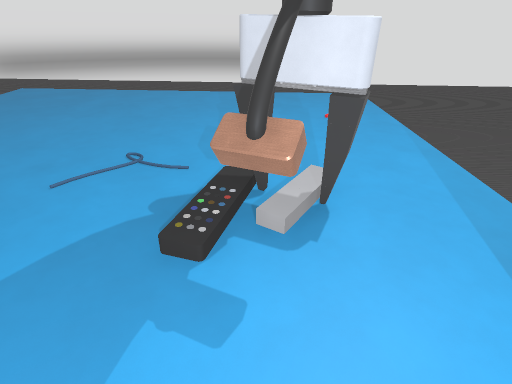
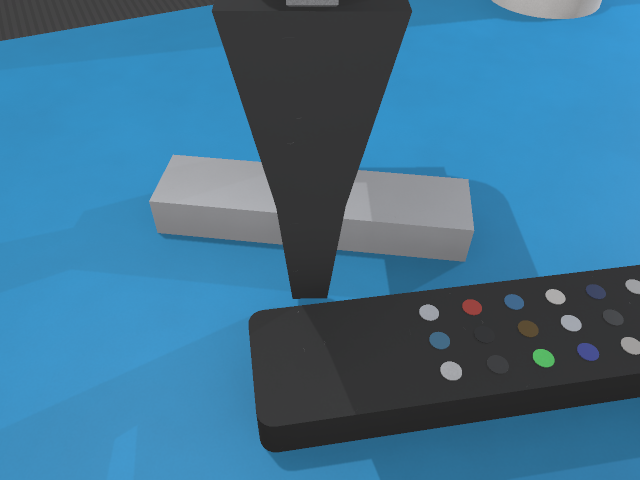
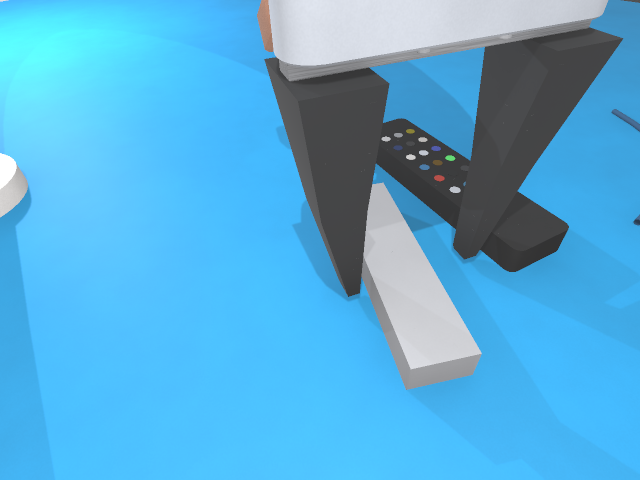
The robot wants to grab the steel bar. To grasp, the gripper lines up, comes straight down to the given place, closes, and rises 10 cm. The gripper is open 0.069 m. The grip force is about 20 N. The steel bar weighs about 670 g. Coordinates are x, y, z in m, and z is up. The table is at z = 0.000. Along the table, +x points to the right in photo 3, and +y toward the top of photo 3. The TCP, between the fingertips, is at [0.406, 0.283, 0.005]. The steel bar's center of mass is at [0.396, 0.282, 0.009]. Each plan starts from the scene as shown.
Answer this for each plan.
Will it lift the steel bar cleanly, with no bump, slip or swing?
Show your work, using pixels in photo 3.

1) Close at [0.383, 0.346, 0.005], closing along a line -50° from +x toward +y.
Open fingertips: [328, 183] and [398, 228]
Their height above the table: 0.005 m
Way in: a finger hits the steel bar at [400, 212].
Answer: No

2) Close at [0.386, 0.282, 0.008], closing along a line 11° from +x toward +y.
Open fingertips: [316, 277] and [431, 258]
Their height above the table: 0.008 m
Way in: clear.
The fingers overlap it by 0.011 m from their tips.
Width at the pads: 0.033 m
Once gripped, the pads press on it head-on.
Weight: about 670 g
Center of mass: [392, 266], 0.002 m horizontally from the middle of where it's gripped
The pads can hold that.
Answer: Yes

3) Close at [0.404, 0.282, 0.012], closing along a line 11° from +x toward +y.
Open fingertips: [348, 272] and [463, 253]
Their height above the table: 0.012 m
Way in: clear.
The fingers overlap it by 0.007 m from their tips.
Width at the pads: 0.033 m
Once gripped, the pads press on it head-on.
Weight: about 670 g
Center of mass: [392, 266], 0.001 m horizontally from the middle of where it's gripped
The pads can hold that.
Answer: Yes

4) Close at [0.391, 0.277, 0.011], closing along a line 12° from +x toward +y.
Open fingertips: [326, 282] and [442, 260]
Their height above the table: 0.011 m
Way in: clear.
The fingers overlap it by 0.008 m from their tips.
Width at the pads: 0.033 m
Once gripped, the pads press on it head-on.
Weight: about 670 g
Center of mass: [392, 266], 0.004 m horizontally from the middle of where it's gripped
The pads can hold that.
Answer: Yes

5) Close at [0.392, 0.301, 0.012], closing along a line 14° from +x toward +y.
Open fingertips: [328, 251] and [435, 230]
Their height above the table: 0.012 m
Way in: clear.
The fingers overlap it by 0.007 m from their tips.
Width at the pads: 0.033 m
Once gripped, the pads press on it head-on.
Weight: about 670 g
Center of mass: [392, 266], 0.019 m horizontally from the middle of where it's gripped
The pads can hold that.
Answer: Yes

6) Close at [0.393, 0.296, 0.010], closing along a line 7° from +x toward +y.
Open fingertips: [327, 254] and [440, 242]
Their height above the table: 0.010 m
Way in: clear.
The fingers overlap it by 0.008 m from their tips.
Width at the pads: 0.034 m
Once gripped, the pads press on it about 5° from head-on.
Weight: about 670 g
Center of mass: [392, 266], 0.014 m horizontally from the middle of where it's gripped
The pads can hold that.
Answer: Yes
